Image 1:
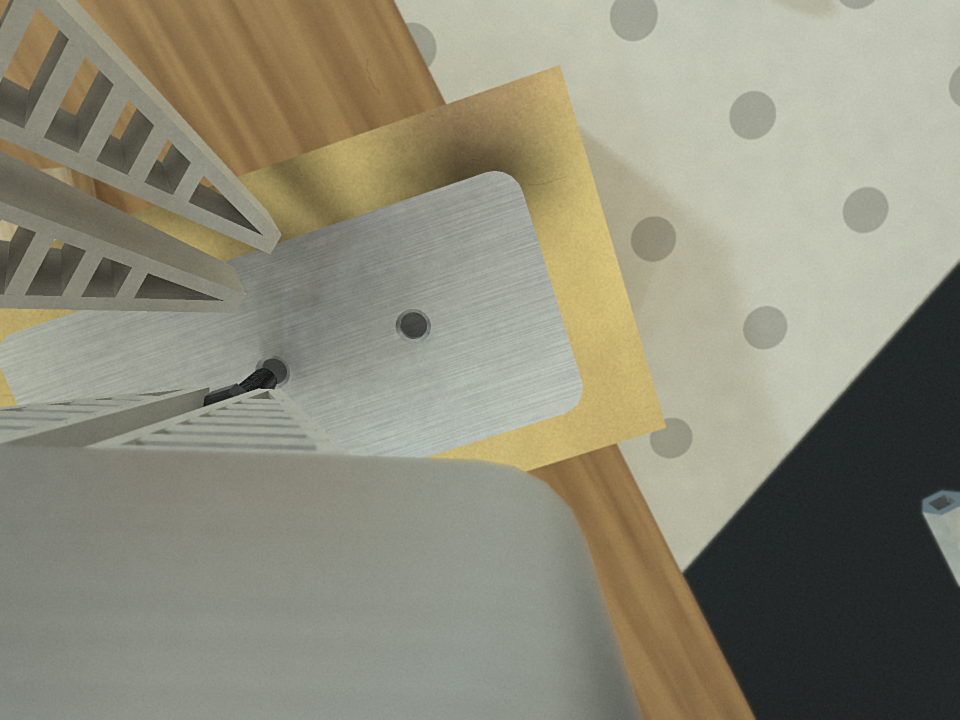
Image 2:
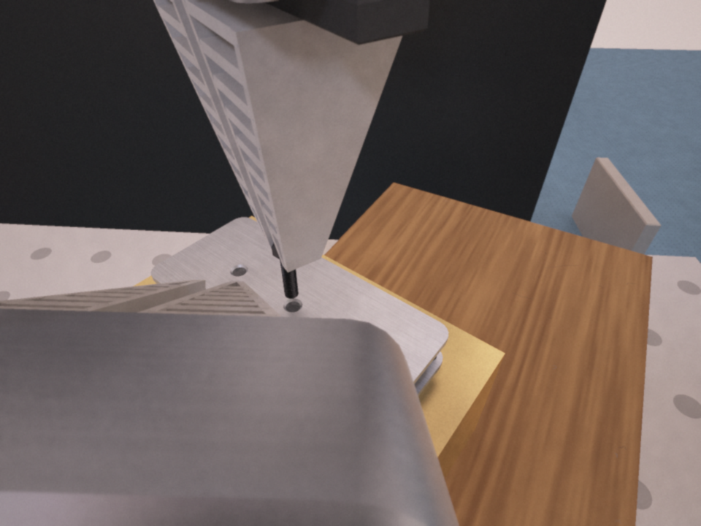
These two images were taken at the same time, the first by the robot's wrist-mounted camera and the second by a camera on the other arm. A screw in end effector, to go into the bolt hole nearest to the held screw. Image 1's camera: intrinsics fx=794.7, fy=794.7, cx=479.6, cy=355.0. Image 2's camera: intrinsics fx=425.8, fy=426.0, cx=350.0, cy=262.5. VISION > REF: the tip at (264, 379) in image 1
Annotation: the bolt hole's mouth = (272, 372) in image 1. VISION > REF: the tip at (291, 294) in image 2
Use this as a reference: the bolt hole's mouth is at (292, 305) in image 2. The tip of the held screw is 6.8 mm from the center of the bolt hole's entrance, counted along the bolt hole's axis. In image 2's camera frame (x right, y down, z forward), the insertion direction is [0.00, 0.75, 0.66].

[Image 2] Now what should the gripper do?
It's lined up and straight, so slide it straight in.

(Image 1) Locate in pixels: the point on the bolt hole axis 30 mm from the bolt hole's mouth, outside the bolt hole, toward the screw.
(234, 408)

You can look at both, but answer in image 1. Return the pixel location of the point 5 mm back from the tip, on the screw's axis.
(258, 385)

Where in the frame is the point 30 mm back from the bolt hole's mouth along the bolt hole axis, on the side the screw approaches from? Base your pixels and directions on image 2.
(286, 251)

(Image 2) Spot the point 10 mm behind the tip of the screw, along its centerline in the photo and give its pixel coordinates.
(289, 276)

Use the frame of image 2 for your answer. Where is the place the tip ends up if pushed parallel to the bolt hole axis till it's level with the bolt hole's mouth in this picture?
(293, 305)

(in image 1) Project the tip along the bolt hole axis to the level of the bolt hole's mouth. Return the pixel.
(272, 372)

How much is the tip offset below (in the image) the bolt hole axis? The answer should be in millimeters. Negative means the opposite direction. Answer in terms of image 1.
+0.1

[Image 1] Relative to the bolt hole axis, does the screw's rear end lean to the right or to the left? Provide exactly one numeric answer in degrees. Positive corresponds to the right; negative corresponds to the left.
-1
